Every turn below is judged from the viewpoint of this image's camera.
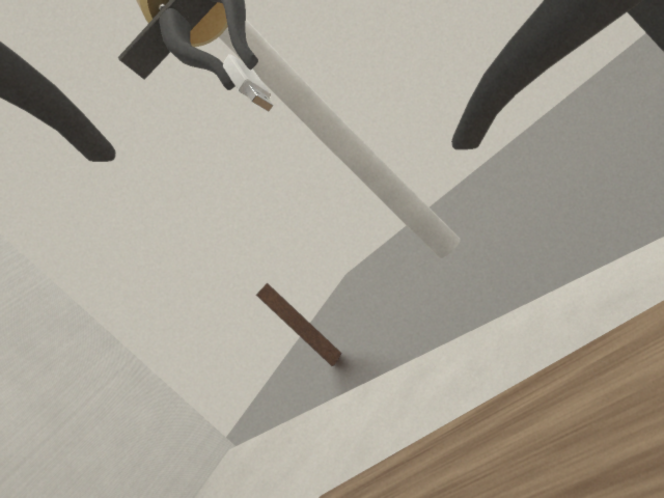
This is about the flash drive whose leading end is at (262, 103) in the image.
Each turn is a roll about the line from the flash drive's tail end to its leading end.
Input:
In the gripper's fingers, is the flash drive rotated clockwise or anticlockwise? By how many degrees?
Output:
11.6° anticlockwise
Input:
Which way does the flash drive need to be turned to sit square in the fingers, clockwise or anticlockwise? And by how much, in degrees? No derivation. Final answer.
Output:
11.6° clockwise
